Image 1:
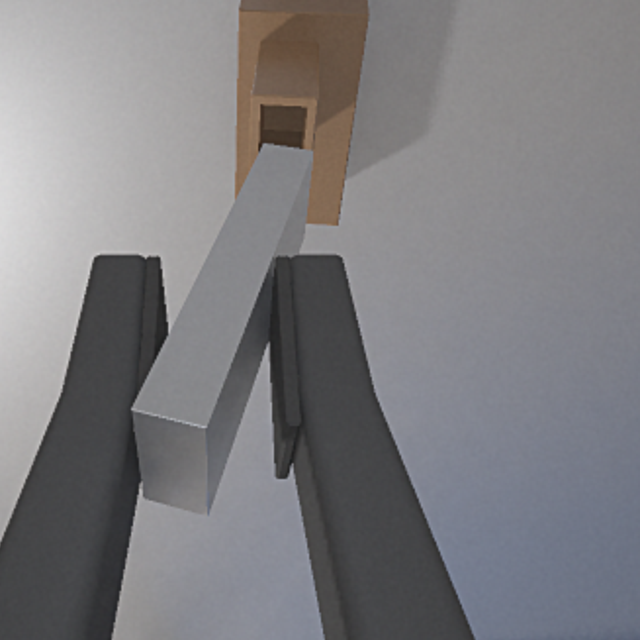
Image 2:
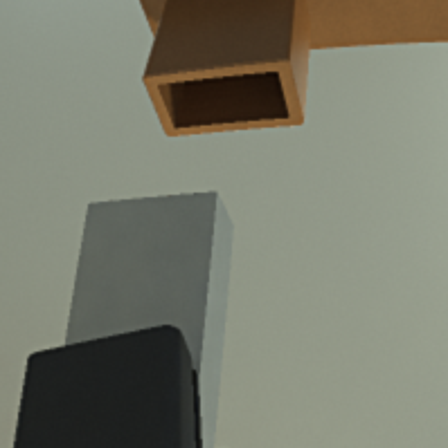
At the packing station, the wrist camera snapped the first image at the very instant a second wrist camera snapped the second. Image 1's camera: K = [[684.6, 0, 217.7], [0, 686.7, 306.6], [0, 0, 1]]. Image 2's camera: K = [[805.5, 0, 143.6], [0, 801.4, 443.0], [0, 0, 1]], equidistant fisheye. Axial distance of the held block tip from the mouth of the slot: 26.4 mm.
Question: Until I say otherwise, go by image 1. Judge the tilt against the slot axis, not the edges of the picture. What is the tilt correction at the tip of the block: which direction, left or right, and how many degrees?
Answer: Left, 10.6°
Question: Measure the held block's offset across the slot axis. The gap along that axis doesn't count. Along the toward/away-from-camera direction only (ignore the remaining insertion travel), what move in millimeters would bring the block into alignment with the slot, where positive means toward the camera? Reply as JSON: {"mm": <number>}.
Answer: {"mm": -5.8}
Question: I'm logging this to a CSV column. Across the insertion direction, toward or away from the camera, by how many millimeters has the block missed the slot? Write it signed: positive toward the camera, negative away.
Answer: 5.8
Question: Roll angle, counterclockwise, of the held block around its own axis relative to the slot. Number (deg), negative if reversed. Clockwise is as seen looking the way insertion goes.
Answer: 0.0
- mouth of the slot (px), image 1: (281, 147)
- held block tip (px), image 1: (285, 192)
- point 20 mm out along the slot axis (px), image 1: (277, 198)
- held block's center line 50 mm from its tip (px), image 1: (205, 386)
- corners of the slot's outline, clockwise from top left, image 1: (260, 104), (307, 106), (300, 187), (256, 184)
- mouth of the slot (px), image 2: (223, 100)
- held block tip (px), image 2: (161, 213)
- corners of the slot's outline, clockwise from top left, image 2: (156, 84), (278, 71), (290, 118), (174, 128)
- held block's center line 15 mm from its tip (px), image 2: (149, 305)
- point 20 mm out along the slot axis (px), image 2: (208, 185)
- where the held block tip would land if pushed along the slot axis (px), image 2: (187, 97)
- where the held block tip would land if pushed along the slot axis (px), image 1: (289, 124)
